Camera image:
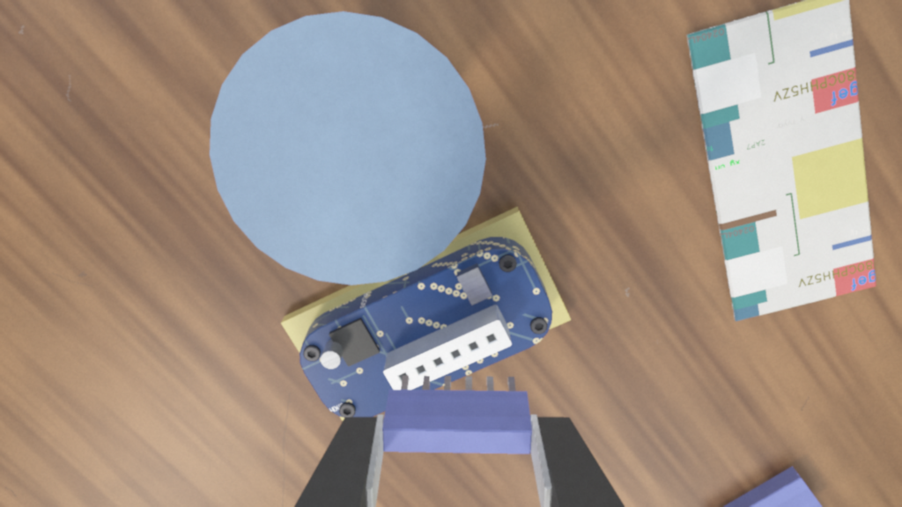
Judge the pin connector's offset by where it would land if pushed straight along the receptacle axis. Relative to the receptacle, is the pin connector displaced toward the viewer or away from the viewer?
Toward the viewer
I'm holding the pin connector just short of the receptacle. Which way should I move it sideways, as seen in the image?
Left.
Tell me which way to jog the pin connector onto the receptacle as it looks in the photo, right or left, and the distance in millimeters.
Left, 3 millimeters
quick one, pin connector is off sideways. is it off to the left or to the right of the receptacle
to the right
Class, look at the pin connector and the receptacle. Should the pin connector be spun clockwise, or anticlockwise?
anticlockwise
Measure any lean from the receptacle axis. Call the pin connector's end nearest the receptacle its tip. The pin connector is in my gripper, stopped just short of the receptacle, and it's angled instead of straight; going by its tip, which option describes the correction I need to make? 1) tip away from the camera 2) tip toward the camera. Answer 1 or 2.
1
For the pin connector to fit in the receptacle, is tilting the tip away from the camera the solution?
Yes
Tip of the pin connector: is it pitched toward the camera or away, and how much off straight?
Toward, 5°
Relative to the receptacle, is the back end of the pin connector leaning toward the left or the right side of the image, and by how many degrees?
Toward the left side, 2 degrees
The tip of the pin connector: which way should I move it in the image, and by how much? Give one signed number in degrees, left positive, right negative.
2°
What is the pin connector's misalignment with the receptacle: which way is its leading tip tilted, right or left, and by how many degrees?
Right, 2 degrees
